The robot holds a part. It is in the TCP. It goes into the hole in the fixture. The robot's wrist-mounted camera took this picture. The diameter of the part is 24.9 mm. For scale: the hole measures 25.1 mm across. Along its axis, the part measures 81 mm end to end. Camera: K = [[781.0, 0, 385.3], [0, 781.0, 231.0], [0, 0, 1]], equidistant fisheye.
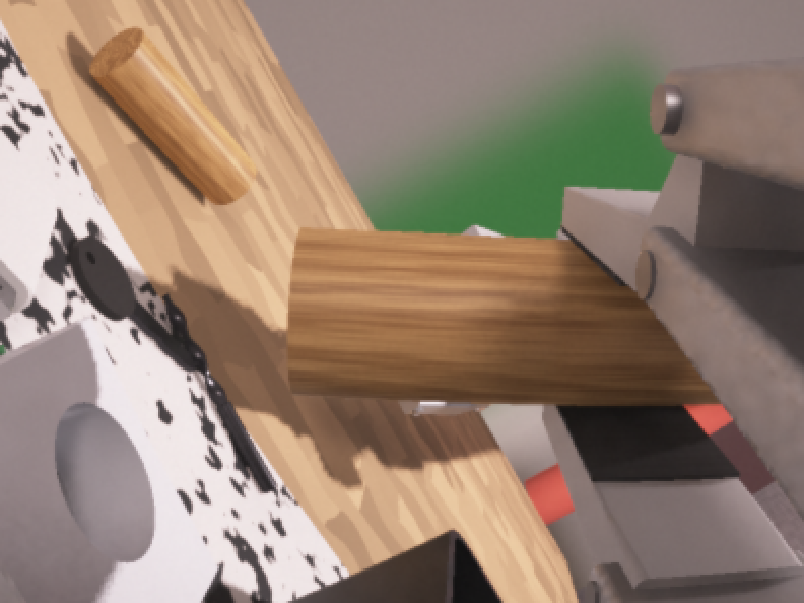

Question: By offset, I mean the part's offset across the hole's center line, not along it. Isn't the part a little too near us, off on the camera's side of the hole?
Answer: No
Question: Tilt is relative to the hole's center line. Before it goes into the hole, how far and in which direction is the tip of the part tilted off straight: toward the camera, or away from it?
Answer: 9° toward the camera
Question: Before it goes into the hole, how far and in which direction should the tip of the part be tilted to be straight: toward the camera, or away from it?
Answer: 9° away from the camera
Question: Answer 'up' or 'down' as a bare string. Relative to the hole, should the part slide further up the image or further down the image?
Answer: down
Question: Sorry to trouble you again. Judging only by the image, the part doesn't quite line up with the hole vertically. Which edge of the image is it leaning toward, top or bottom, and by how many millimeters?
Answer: Top, 13 mm
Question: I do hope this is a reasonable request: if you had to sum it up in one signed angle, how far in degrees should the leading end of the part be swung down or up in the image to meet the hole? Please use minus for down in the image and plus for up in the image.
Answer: -25°
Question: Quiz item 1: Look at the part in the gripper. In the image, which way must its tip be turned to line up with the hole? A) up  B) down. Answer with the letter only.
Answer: B
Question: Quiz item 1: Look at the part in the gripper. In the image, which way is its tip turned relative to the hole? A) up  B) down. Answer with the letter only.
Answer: A
